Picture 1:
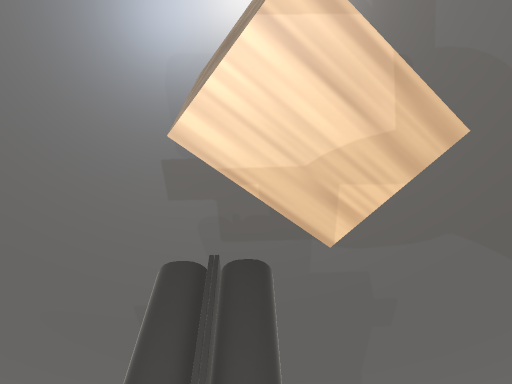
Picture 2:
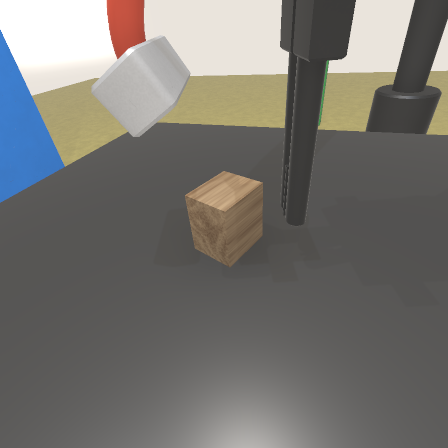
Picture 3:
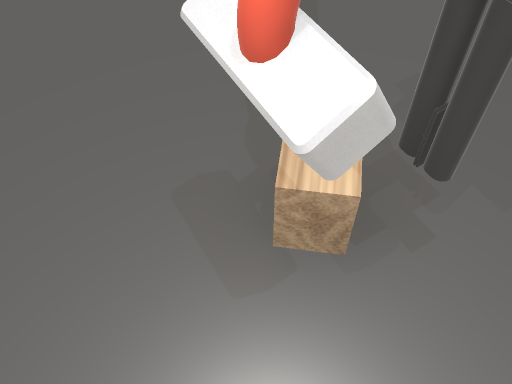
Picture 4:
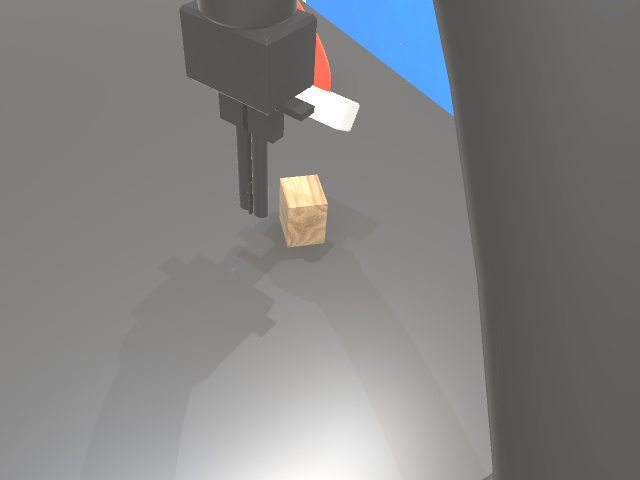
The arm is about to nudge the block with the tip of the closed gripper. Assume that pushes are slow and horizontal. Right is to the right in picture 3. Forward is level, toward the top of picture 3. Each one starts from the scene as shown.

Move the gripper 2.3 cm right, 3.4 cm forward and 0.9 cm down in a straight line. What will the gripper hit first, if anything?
Nothing

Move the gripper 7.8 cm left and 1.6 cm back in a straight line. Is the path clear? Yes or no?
No

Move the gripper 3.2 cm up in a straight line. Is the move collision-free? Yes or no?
Yes
